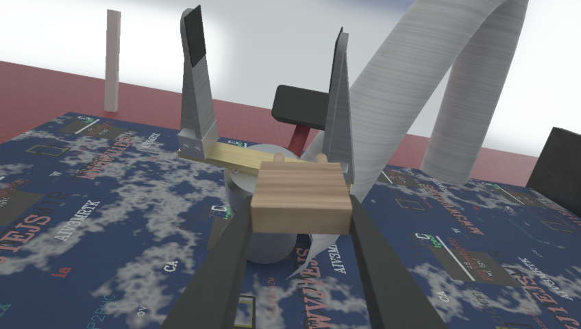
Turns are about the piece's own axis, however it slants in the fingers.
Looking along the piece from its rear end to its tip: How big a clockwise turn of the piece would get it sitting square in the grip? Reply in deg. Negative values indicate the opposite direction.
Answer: -2

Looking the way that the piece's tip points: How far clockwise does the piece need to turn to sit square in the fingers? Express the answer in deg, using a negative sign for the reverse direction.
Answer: -2

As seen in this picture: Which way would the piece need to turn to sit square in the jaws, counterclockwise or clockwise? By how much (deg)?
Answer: 2° counterclockwise
